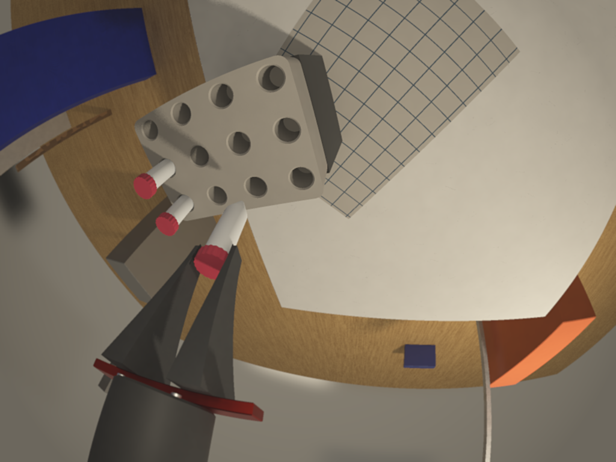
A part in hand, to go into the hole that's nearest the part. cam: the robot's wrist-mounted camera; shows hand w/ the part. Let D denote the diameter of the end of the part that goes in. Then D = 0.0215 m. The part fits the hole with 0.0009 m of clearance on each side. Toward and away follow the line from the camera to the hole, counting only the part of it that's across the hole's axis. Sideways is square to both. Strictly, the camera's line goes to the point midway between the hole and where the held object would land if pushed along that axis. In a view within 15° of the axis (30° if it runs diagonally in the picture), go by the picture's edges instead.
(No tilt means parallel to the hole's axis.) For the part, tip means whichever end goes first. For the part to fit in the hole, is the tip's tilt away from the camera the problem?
Yes
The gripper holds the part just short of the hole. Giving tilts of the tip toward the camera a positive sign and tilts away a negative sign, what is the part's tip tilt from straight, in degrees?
-4°
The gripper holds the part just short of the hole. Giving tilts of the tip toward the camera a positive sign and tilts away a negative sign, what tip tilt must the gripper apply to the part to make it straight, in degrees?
+4°
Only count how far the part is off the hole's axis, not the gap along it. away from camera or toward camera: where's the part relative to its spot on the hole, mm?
away from camera, 3.9 mm
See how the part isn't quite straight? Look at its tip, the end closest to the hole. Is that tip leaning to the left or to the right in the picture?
Left
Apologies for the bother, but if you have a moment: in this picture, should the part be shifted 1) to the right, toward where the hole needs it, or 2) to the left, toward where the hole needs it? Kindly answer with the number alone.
1
